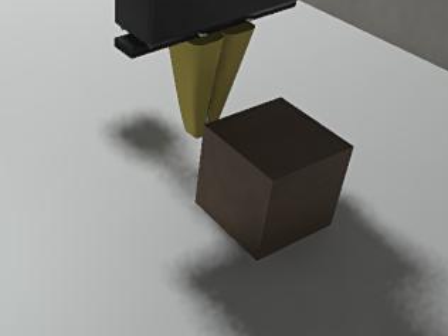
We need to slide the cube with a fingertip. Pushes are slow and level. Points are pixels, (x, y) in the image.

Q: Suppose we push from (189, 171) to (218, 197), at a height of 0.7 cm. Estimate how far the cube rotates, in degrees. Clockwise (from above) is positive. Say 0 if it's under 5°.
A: -10
